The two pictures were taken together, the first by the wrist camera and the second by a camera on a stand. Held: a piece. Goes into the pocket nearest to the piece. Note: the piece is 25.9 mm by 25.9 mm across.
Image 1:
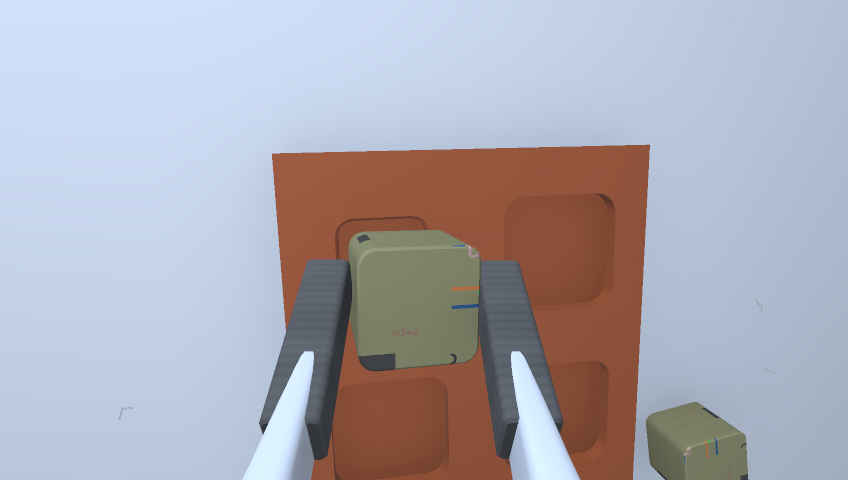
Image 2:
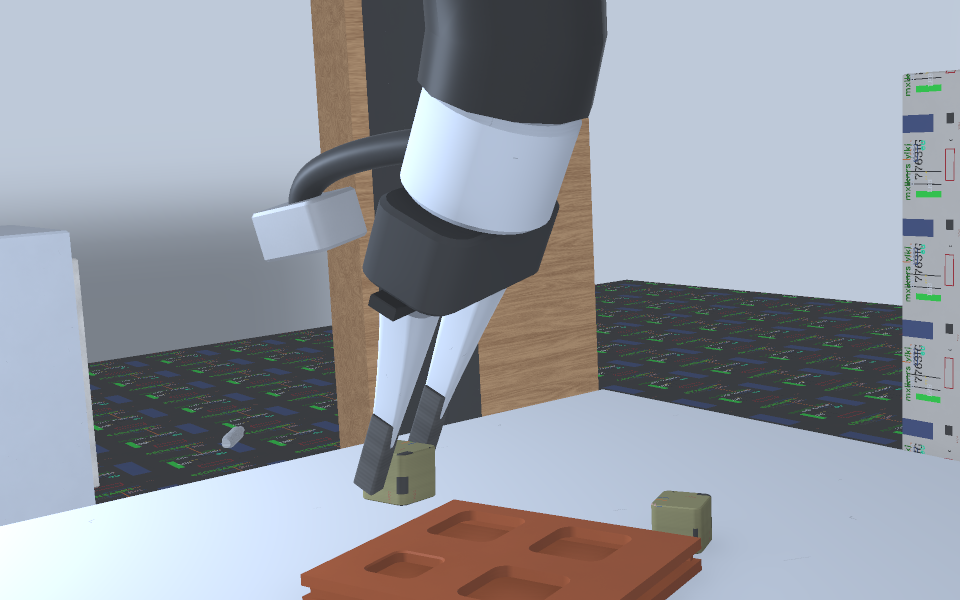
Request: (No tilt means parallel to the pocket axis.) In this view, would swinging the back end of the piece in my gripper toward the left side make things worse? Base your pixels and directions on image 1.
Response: No

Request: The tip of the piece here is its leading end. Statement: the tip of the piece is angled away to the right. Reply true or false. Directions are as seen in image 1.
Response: false

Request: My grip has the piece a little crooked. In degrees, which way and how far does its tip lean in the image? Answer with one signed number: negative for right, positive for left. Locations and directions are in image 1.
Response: 4°

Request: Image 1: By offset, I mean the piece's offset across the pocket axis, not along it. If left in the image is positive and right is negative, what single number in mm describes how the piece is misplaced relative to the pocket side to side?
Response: -1.8 mm

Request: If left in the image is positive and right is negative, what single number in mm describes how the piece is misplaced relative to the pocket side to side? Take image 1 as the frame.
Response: -1.8 mm

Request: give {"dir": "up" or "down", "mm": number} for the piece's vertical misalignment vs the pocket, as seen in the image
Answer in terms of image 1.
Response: {"dir": "up", "mm": 2.2}

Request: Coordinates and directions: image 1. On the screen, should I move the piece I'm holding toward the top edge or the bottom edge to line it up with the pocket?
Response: bottom

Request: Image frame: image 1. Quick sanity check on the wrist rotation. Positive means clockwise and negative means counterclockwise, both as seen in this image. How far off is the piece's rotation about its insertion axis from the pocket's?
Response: 2°

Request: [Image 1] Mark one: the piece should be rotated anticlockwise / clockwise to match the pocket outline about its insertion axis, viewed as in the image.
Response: anticlockwise
